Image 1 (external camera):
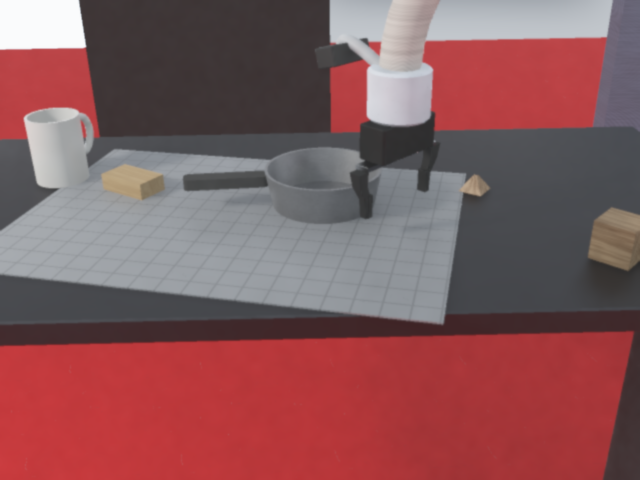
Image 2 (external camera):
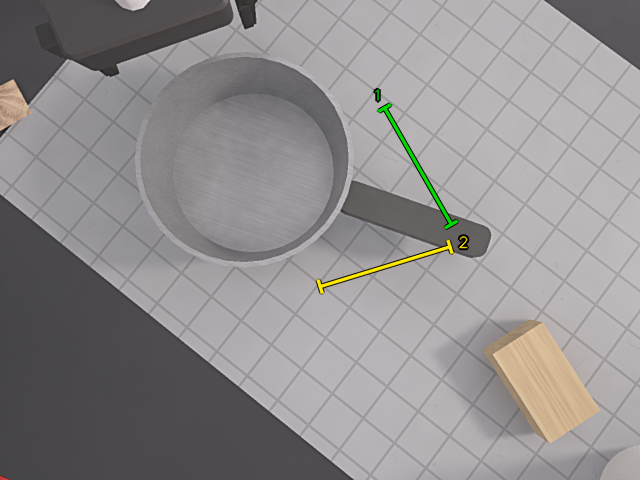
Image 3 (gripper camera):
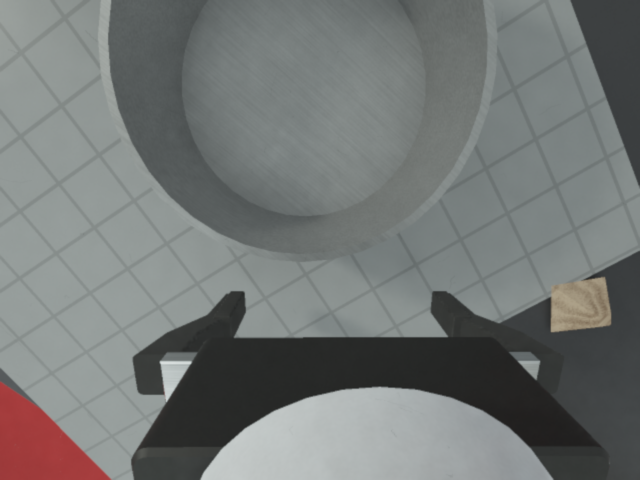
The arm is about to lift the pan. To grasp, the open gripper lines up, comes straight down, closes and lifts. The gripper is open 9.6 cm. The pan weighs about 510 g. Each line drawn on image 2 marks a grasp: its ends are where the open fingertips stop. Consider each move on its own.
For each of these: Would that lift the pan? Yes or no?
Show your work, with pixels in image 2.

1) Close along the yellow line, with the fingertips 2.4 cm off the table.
Open fingertips: (320, 286) and (449, 246)
Way in: a finger hits the pan at (464, 233).
Answer: No

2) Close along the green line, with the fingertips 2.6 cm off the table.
Open fingertips: (384, 107) and (451, 224)
Way in: a finger hits the pan at (470, 226).
Answer: No
